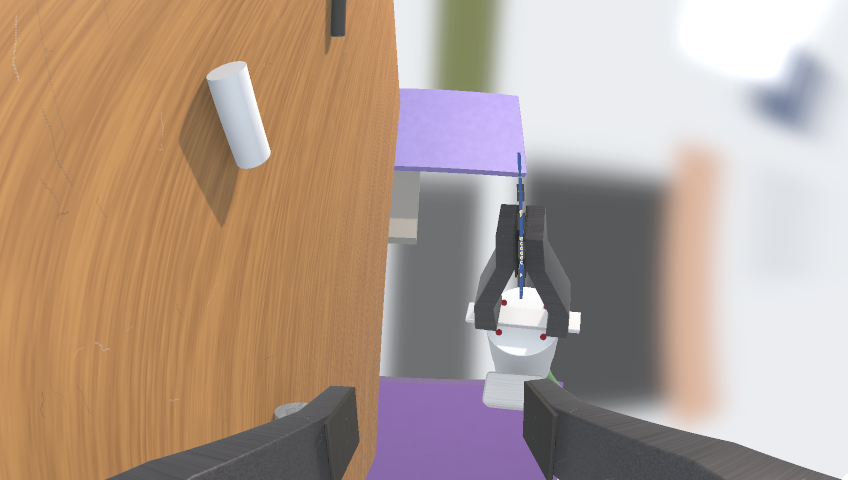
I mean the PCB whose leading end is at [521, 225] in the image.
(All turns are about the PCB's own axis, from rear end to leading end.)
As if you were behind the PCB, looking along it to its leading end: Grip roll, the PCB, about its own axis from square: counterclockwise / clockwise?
clockwise
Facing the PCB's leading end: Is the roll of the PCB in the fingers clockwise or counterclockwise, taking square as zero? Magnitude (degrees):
4° counterclockwise
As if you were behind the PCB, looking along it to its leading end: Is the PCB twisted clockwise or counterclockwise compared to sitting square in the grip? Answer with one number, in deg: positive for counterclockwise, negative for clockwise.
-4
